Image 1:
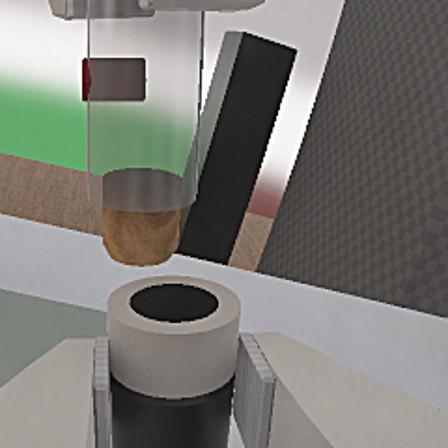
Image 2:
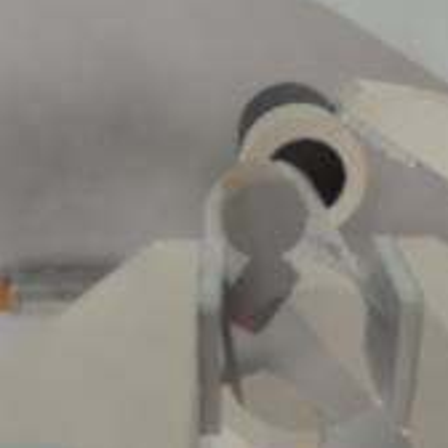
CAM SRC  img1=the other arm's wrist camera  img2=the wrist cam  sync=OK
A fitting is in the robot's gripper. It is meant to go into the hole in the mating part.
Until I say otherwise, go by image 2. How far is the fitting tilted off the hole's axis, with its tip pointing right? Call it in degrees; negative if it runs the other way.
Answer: -3.4
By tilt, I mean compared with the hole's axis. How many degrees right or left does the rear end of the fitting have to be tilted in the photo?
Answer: 3.4° left.
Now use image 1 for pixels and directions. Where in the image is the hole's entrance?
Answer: (174, 301)
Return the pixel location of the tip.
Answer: (140, 253)
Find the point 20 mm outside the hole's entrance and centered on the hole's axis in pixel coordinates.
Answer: (175, 189)
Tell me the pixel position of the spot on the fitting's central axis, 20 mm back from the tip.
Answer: (143, 145)
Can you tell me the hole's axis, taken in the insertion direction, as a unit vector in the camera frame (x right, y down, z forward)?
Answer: [0.02, 0.93, 0.37]
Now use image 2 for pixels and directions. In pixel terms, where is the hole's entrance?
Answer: (304, 178)
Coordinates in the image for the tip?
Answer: (255, 192)
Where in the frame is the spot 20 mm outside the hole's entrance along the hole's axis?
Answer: (317, 216)
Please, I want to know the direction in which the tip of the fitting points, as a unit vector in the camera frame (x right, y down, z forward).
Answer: [-0.08, -0.27, 0.96]
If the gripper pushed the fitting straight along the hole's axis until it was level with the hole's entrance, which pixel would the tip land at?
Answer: (253, 181)
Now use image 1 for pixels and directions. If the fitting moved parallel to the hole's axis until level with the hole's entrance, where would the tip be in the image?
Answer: (140, 284)
